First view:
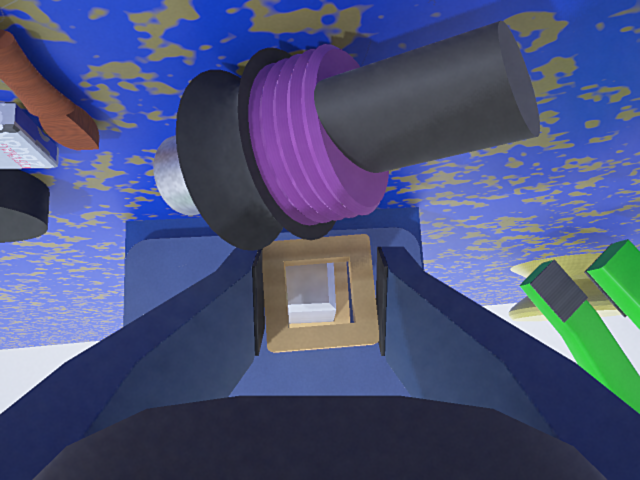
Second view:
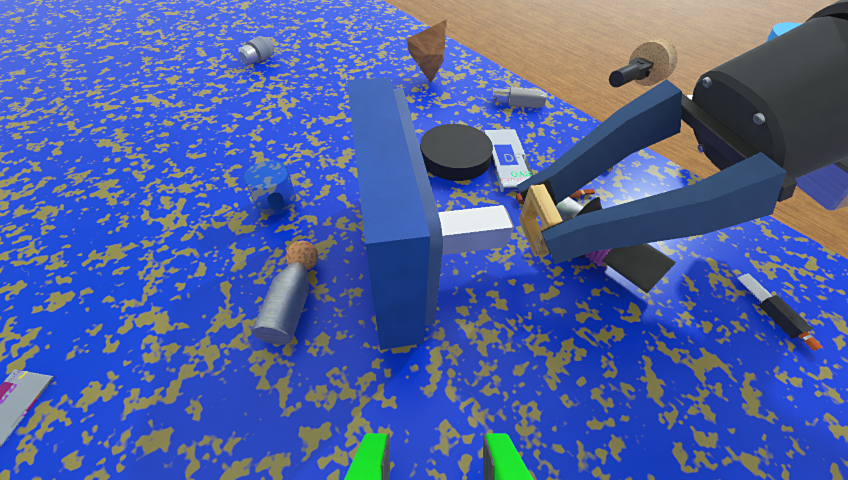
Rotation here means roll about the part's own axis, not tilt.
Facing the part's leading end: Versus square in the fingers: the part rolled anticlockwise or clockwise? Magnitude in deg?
5° clockwise
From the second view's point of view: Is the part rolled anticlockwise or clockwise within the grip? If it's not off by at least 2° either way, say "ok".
clockwise
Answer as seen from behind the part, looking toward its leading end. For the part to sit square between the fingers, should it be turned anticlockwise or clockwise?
clockwise
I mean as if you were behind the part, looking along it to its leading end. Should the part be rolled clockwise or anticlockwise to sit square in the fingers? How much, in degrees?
5° clockwise
